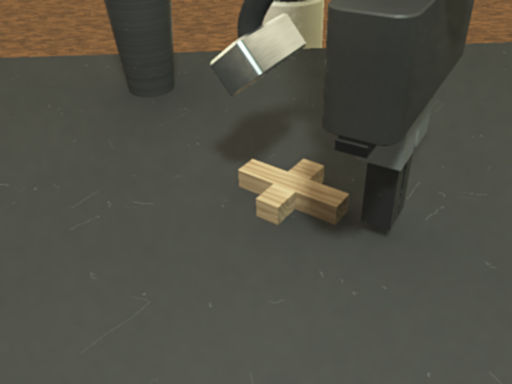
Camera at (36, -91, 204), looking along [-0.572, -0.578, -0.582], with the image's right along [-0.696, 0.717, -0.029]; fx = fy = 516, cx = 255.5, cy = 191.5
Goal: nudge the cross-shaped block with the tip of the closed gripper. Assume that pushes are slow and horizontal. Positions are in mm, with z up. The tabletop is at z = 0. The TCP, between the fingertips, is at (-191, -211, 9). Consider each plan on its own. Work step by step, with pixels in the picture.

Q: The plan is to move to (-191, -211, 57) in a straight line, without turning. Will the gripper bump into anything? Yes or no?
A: Path of the gripper's tip: (382, 215) to (392, 146)
Height above the table: 9 mm to 57 mm
Nothing is in the way.
Answer: No

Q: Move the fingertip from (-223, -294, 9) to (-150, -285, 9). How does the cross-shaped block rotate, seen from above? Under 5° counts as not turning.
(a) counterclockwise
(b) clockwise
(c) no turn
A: Center of mass: (291, 189)
Path: (310, 147) to (248, 196)
Looking along the push, its line passes 17 mm right of the center of mass.
Pushing on the right turns it counterclockwise.
Answer: a

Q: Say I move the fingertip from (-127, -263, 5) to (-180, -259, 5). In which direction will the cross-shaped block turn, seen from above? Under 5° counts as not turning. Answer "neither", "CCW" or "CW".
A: Center of mass: (291, 189)
Path: (248, 232) to (309, 196)
Looking along the push, its line passes 12 mm right of the center of mass.
Pushing on the right turns it counterclockwise.
Answer: CCW

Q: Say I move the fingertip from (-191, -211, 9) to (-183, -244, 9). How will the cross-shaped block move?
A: Center of mass: (291, 189)
Path: (382, 215) to (331, 199)
Looking along the push, its line passes 1 mm right of the center of mass.
That leaves almost no lever to turn it.
Answer: It slides along with almost no turn.
